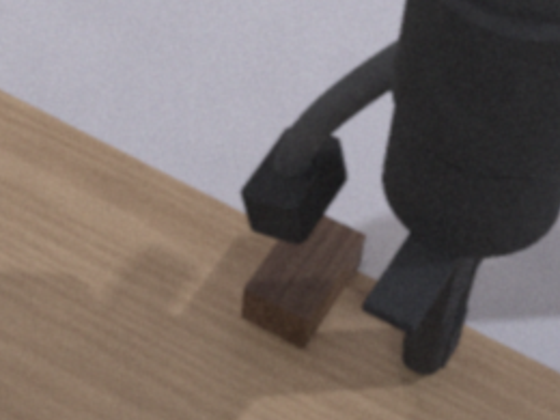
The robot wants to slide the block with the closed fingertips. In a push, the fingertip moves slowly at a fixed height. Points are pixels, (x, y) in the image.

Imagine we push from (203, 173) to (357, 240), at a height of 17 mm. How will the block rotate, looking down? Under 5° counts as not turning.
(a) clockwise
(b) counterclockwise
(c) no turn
a
